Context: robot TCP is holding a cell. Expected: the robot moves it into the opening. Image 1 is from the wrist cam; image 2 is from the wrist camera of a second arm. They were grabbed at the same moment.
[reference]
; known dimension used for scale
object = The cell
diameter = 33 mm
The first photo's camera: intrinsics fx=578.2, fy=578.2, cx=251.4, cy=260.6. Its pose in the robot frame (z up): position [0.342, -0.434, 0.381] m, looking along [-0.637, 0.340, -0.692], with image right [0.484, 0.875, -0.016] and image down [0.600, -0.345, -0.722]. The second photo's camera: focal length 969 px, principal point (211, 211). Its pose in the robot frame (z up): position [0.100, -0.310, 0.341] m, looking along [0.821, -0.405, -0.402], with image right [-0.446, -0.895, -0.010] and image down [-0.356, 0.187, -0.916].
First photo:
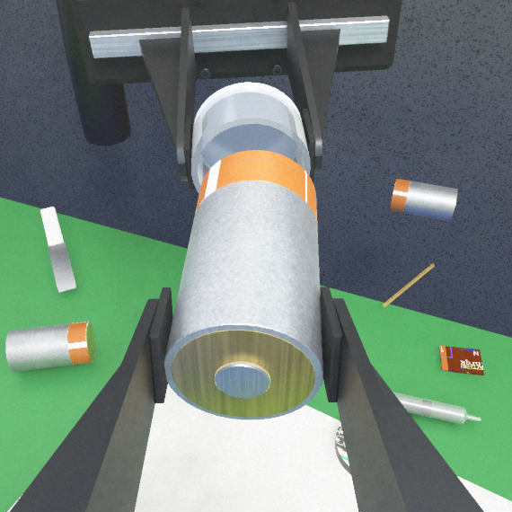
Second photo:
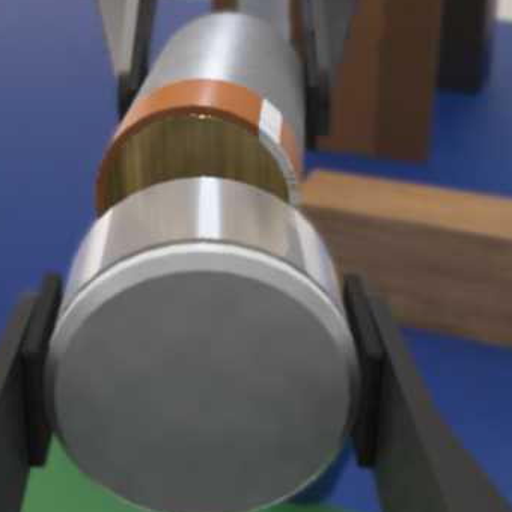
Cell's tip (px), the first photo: (257, 199)
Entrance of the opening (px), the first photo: (251, 171)
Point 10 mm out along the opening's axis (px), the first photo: (252, 190)
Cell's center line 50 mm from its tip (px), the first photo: (246, 336)
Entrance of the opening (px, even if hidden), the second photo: (202, 302)
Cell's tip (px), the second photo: (196, 204)
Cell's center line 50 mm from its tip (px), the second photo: (224, 104)
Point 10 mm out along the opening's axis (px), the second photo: (202, 270)
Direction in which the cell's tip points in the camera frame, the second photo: [-0.10, 0.42, -0.90]
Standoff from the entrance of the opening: 21.9 mm
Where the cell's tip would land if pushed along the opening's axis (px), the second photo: (195, 266)
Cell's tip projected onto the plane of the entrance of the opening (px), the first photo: (253, 156)
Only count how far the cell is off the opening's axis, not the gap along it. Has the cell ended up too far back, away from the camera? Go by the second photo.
No
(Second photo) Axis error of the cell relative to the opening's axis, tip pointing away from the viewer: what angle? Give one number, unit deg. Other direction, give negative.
1.4
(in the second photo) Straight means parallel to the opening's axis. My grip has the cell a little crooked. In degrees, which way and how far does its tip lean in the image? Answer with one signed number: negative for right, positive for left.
6.1°
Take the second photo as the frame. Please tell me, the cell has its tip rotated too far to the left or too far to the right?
Too far to the left.
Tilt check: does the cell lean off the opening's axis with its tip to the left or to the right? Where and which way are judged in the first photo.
Right
